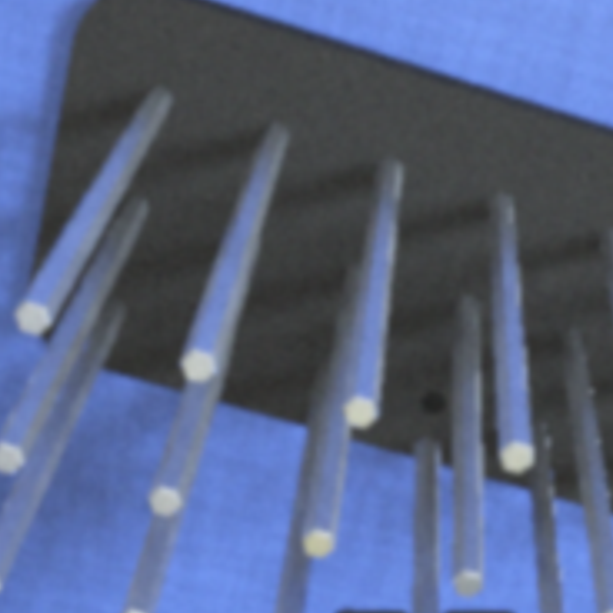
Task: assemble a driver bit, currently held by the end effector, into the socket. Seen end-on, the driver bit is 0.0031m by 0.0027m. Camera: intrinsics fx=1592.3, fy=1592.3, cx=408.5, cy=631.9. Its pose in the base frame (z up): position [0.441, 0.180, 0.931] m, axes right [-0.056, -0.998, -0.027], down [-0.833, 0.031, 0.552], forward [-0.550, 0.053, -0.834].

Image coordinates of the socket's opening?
(433, 402)
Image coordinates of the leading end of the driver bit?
(427, 447)
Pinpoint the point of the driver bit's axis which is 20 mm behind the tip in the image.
(426, 531)
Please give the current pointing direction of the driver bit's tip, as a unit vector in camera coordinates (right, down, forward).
[0.01, -0.56, 0.83]
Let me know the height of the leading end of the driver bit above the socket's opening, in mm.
17.3
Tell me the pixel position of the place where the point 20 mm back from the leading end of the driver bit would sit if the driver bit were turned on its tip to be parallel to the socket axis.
(424, 529)
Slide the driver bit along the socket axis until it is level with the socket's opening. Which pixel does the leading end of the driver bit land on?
(429, 387)
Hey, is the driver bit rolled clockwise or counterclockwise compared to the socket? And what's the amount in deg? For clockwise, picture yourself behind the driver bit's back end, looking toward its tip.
Unclear from this view: probably between 26° clockwise and 10° counterclockwise. A closer look or another angle would help.
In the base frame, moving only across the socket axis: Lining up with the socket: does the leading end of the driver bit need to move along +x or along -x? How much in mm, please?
2.2 mm -x
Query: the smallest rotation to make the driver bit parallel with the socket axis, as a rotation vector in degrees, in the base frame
[-1, 1, 0]
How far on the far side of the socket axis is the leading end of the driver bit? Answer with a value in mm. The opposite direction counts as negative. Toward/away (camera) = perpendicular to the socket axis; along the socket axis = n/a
-2.2
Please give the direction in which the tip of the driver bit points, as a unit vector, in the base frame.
[0.01, 0.01, -1.00]
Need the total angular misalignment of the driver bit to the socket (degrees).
1
